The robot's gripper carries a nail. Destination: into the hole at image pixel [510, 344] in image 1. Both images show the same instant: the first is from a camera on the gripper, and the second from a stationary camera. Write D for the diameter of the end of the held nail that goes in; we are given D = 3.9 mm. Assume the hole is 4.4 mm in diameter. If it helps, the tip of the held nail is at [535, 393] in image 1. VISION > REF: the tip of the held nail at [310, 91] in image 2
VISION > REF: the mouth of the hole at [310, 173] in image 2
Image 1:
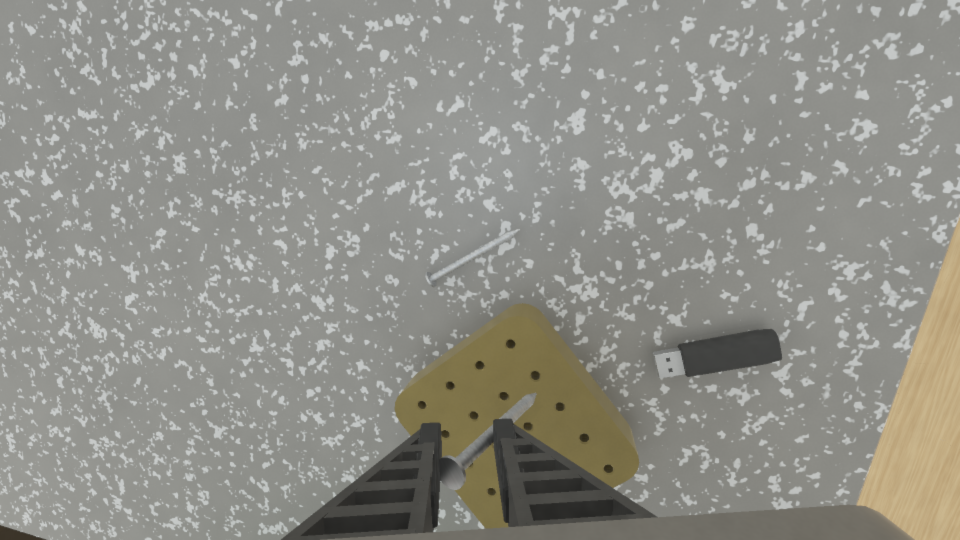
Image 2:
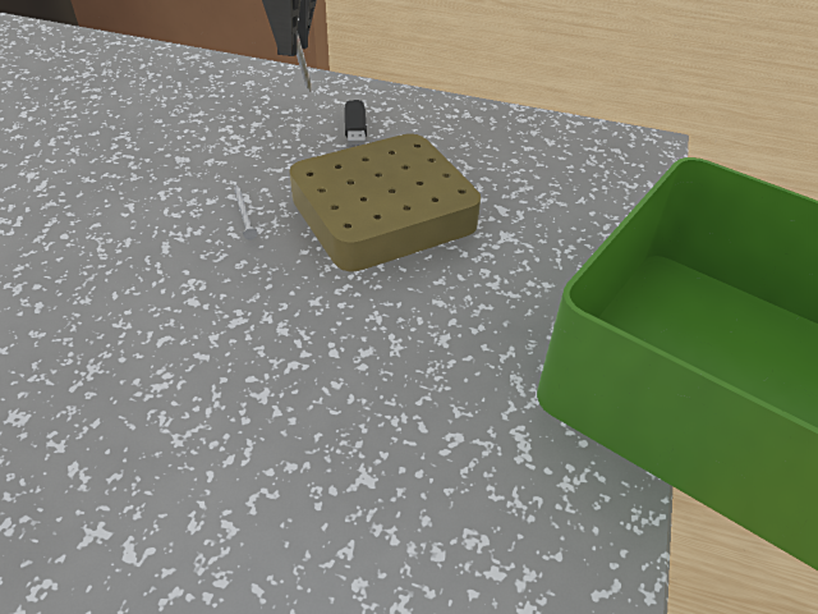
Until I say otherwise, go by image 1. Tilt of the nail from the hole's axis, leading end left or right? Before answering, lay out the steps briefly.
Leading end at [535, 393]
50 mm back along its center line: [455, 468]
If it were straight, that would be at [522, 489]
The difference has a component of 69.9 px left
At about 4.03 px/mm, that's 69.9 / 4.03 = 17.3 mm
Its rear end leans asin(17.3 / 50) = 20° that way, so its leading end points right
Answer: right
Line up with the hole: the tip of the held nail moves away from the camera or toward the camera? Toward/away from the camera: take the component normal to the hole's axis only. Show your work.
Image 1: leading end at [535, 393], hole at [510, 344]
Image 2: leading end at [310, 91], hole at [310, 173]
Let g be the gap along the axis, d the offset away from image 1's camera, and s the offset to the right in image 1
s ≈ 14.4 mm
In image 1 it looks 13.2 mm out along the axis: 0.38 g + 0.92 d - 0.09 s = 13.2
In image 2 it looks 46.5 mm out along the axis: 0.83 g - 0.29 d + 0.48 s = 46.5
Solving: g = 46.5 mm, d = -3.4 mm
Answer: away
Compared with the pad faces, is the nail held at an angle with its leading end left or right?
right
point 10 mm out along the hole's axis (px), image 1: [507, 352]
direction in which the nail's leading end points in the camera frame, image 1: [0.52, -0.14, 0.84]
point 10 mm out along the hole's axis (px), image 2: [308, 159]
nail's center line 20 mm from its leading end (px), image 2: [303, 66]
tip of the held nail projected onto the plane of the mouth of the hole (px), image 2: [316, 160]
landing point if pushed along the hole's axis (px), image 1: [542, 345]
